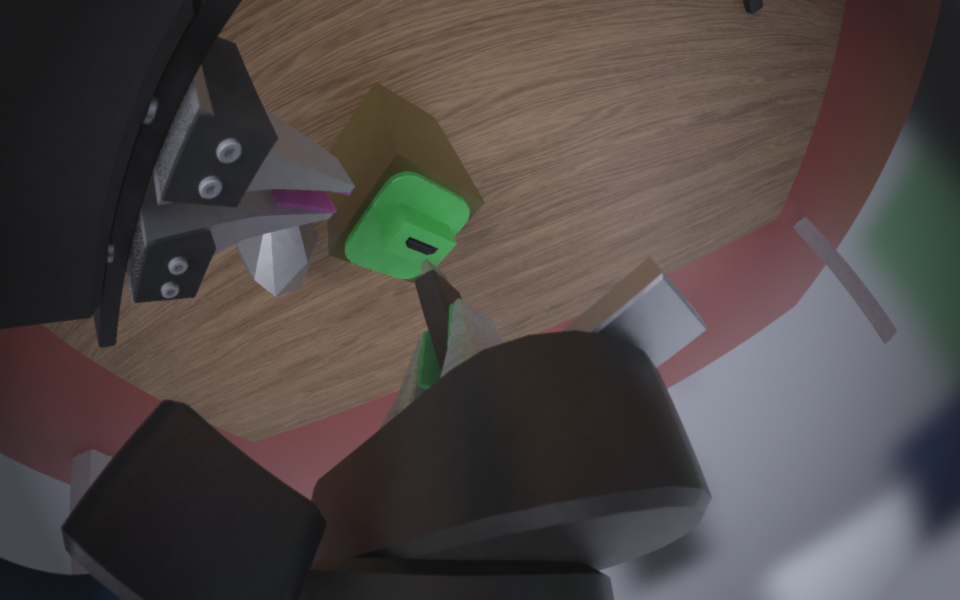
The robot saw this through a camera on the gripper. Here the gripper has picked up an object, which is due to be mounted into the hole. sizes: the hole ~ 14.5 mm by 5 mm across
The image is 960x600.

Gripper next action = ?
Roll the object 19° counterclockwise, as seen from its back end. Shift the object 1.4 mm left and 5.4 mm toward the camera. Then slide it straight in.
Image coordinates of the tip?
(432, 270)
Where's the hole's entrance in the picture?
(420, 247)
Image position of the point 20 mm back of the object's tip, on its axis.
(445, 310)
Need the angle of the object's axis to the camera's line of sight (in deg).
47°
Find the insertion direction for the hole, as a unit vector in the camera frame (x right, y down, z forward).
[-0.32, -0.74, 0.59]
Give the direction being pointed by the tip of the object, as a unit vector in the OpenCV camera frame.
[-0.32, -0.74, 0.59]
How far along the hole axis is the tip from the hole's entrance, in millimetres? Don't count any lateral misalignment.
8.7 mm
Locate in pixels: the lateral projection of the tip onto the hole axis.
(425, 262)
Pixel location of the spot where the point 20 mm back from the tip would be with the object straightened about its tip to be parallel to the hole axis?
(445, 310)
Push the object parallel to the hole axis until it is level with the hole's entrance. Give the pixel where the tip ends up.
(427, 255)
